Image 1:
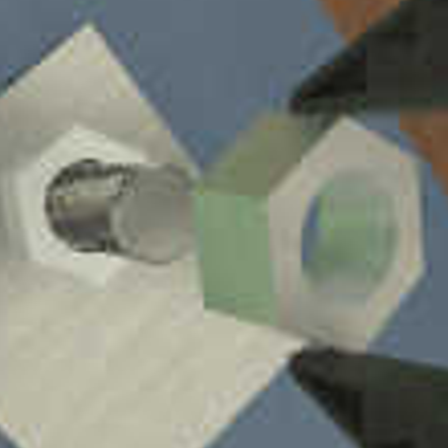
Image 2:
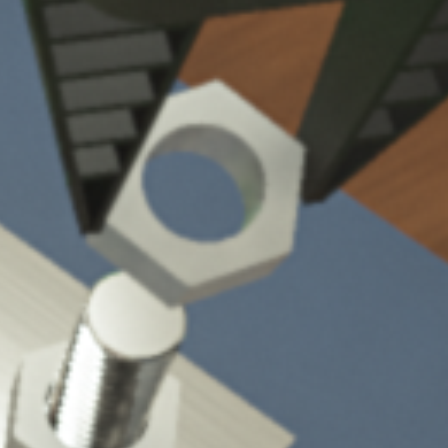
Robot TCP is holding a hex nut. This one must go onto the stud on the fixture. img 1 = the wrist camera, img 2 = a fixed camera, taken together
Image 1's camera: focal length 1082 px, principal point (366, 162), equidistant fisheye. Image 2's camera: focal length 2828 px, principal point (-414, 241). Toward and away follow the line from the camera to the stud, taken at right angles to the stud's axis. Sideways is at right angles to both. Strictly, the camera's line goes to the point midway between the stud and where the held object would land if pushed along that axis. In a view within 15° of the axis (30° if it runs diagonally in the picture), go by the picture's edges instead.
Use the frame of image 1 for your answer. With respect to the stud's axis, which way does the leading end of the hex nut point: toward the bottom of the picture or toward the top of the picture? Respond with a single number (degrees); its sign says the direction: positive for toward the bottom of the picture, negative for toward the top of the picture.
-2

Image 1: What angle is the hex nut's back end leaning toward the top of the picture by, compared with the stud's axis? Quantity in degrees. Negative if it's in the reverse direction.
-2

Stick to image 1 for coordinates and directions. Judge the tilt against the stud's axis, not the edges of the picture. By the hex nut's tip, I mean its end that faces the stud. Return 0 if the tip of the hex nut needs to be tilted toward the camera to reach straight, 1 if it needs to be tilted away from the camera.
1

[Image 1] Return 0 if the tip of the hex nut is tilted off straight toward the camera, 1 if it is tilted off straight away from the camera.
0

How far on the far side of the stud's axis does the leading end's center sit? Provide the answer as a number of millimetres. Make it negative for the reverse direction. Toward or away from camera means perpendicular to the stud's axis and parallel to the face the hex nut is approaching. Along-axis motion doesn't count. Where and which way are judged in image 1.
1.1

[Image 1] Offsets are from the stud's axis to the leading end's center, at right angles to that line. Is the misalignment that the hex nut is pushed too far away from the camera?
Yes
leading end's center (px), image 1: (273, 225)
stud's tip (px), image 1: (160, 213)
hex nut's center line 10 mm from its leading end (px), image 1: (329, 235)
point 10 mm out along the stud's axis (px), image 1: (186, 216)
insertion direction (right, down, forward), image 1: [-0.56, 0.00, 0.83]
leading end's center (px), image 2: (184, 209)
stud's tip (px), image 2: (136, 314)
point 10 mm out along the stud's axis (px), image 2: (149, 283)
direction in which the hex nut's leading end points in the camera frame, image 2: [0.01, 0.25, 0.97]
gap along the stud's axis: 34.2 mm
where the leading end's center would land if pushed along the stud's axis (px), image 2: (137, 320)
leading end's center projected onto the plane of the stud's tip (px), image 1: (166, 214)

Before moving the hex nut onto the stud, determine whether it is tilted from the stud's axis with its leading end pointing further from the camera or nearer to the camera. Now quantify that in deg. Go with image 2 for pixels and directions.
14° further

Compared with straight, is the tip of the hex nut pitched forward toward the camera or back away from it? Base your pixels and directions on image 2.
The tip is pitched back away from the camera.
